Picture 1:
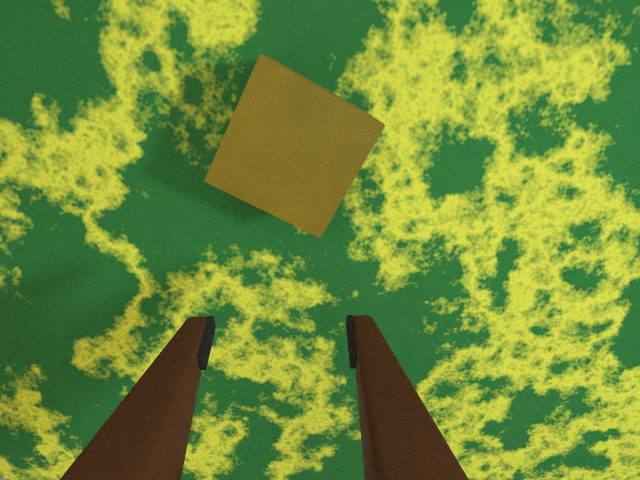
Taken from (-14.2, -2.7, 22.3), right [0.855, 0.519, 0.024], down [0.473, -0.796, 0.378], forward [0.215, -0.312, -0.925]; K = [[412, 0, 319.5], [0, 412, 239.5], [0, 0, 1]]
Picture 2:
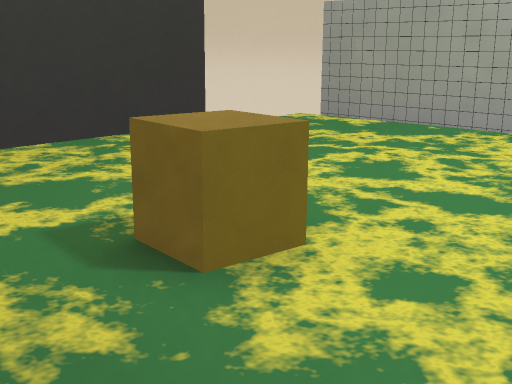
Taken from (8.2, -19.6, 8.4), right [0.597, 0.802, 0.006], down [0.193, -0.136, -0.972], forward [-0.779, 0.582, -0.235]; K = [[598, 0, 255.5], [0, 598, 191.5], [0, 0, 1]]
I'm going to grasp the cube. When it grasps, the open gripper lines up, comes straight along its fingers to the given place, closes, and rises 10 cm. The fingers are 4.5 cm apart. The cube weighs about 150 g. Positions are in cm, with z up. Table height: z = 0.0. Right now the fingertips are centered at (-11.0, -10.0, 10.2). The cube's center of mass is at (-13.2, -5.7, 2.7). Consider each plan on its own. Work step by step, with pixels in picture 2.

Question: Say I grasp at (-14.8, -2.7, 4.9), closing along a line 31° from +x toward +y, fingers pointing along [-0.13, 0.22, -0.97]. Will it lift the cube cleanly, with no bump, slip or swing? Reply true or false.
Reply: Open fingertips: (209, 121) and (296, 126)
Their height above the table: 4.9 cm
Way in: clear.
The fingers overlap it by 0.7 cm from their tips.
They meet a corner or a slope.
That's too steep for friction to hold.
Answer: false

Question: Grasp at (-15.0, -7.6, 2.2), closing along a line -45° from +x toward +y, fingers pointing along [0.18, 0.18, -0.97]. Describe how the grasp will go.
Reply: Open fingertips: (141, 204) and (173, 180)
Their height above the table: 2.2 cm
Way in: clear.
The fingers overlap it by 3.4 cm from their tips.
They meet a corner or a slope.
That's too steep for friction to hold.
Answer: It slips out as the fingers close.
